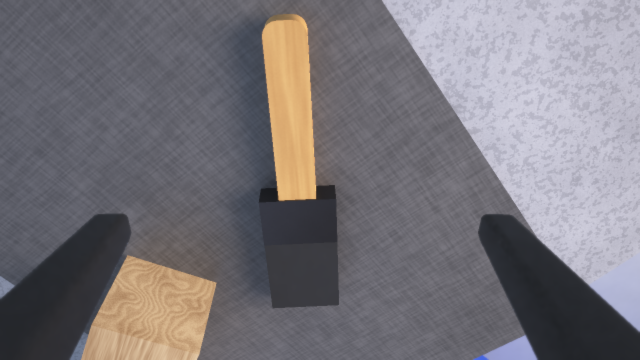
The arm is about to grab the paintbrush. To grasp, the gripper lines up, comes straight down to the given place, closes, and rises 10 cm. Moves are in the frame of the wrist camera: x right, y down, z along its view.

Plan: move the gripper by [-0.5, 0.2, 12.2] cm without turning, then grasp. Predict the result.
It's held firmly, and lifts cleanly.

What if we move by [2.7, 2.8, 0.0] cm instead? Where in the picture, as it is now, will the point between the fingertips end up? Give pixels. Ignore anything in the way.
[422, 346]

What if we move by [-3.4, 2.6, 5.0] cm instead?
[211, 288]

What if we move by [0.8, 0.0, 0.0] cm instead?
[339, 225]

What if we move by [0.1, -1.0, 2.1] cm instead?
[310, 180]
